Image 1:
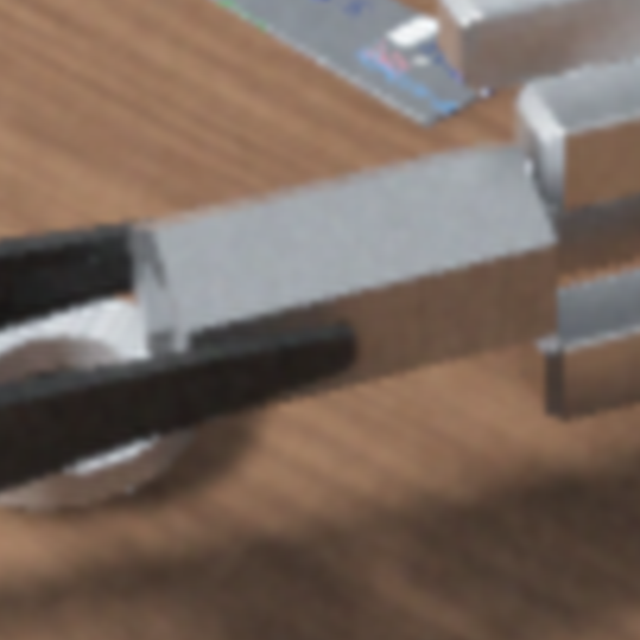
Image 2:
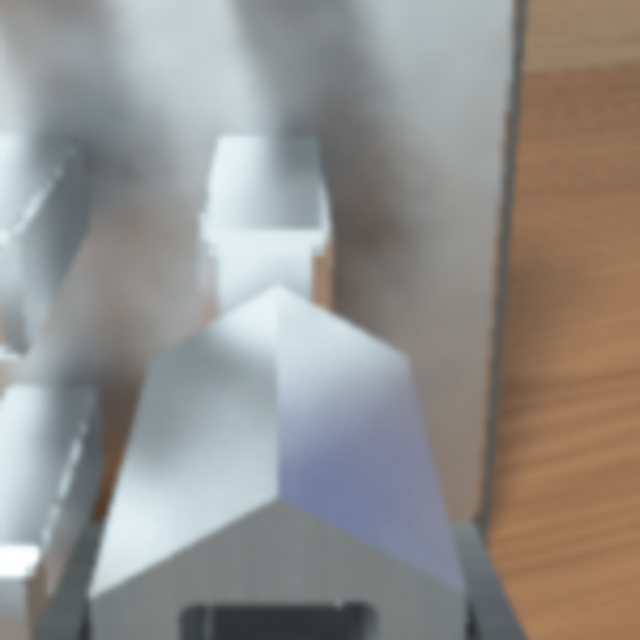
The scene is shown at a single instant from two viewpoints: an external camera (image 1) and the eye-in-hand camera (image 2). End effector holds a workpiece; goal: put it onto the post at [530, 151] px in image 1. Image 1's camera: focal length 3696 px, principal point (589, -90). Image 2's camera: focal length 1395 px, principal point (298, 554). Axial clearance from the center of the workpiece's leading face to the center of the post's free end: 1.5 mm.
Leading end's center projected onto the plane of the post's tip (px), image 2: (279, 419)
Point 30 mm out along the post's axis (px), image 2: (261, 413)
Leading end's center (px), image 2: (279, 425)
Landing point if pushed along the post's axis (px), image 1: (534, 234)

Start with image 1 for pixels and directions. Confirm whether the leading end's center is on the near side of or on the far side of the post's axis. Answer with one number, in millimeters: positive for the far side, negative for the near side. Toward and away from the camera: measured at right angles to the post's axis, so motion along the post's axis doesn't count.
6.1

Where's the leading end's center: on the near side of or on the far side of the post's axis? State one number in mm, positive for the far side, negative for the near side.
6.1
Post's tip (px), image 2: (265, 301)
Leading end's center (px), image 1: (523, 237)
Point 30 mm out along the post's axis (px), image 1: (306, 202)
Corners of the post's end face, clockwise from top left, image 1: (514, 95), (544, 138), (545, 207), (515, 163)

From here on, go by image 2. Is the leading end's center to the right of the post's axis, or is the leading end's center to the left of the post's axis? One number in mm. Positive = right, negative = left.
1.5

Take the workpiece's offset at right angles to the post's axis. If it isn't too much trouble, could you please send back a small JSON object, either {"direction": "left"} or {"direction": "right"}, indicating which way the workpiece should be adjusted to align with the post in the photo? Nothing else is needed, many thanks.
{"direction": "left"}
